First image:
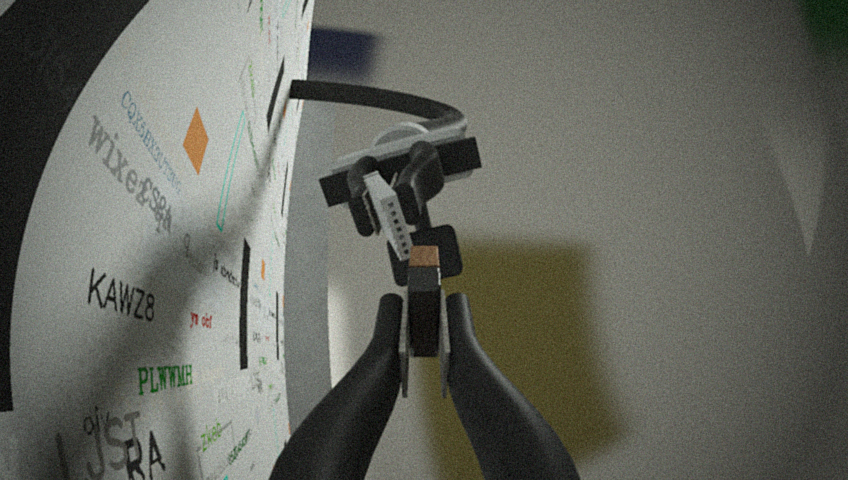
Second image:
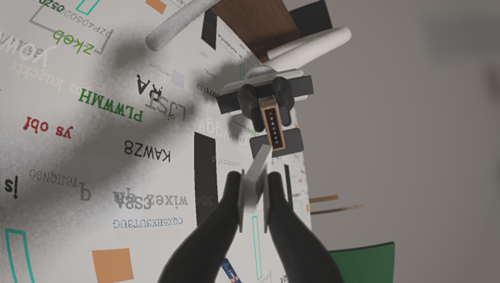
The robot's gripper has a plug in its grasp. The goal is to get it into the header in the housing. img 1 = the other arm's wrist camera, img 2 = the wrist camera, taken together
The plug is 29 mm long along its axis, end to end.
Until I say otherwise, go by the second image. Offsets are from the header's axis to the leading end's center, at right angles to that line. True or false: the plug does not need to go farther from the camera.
True
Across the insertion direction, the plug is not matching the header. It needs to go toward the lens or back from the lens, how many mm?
Toward the lens, 18.3 mm.
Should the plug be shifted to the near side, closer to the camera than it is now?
Yes
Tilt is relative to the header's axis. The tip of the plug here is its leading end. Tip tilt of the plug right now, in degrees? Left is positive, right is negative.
-19°
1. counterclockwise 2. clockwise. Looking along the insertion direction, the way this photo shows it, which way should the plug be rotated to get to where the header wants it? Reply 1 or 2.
1
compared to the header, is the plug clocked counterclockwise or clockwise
clockwise
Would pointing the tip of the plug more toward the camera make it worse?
Yes
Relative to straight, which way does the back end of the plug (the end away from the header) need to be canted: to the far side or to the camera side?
Camera side
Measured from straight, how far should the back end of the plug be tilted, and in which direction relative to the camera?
2°, toward the camera
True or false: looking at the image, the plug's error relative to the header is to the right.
False
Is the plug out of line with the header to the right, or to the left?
left
